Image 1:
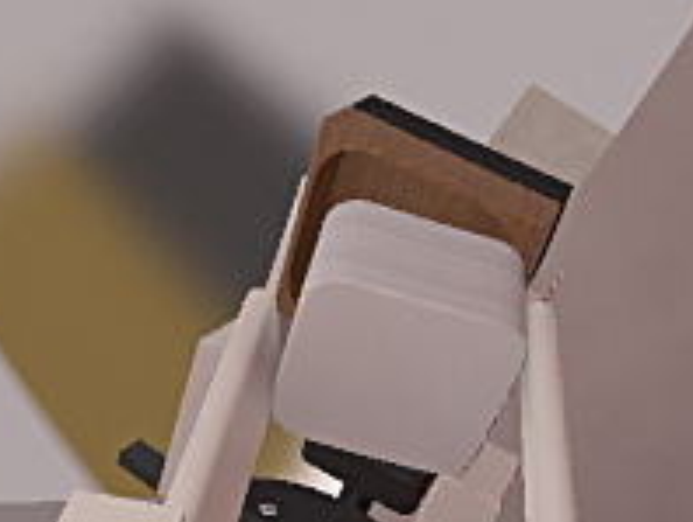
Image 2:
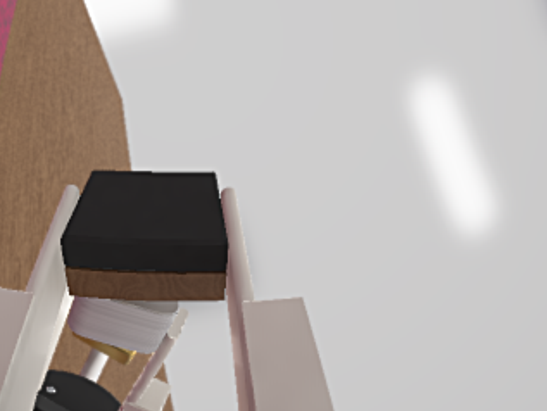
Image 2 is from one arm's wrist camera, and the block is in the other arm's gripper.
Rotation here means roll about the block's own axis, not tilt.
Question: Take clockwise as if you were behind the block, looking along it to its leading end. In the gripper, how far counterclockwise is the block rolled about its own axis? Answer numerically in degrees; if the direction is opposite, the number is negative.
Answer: -17.1
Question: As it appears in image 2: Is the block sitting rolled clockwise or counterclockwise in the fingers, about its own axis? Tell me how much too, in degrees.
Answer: 17.1° counterclockwise
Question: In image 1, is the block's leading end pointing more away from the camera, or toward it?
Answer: away
